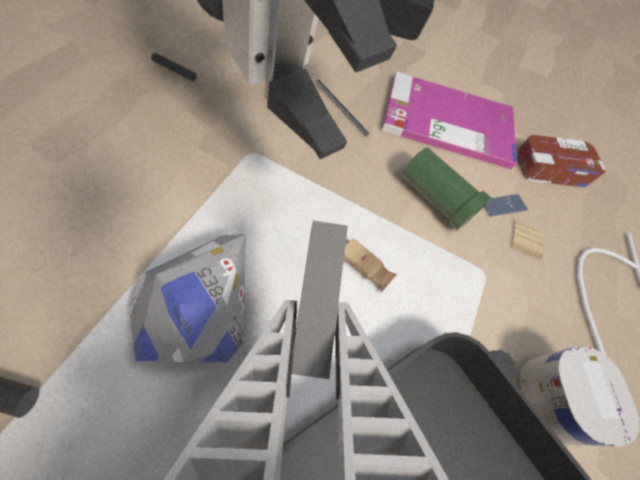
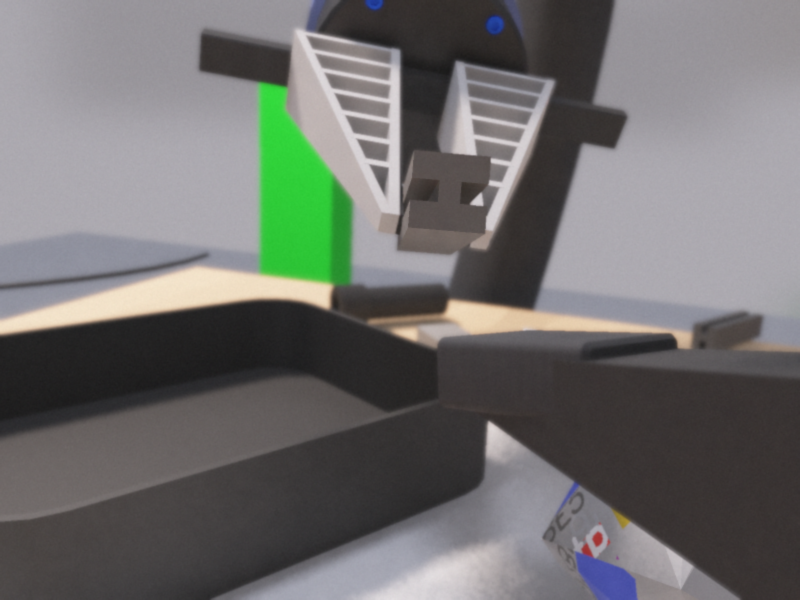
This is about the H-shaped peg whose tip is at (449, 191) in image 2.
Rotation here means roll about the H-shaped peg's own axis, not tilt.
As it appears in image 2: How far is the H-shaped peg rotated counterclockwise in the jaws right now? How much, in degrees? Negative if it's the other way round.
4.1
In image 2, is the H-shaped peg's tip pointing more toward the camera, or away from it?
Toward
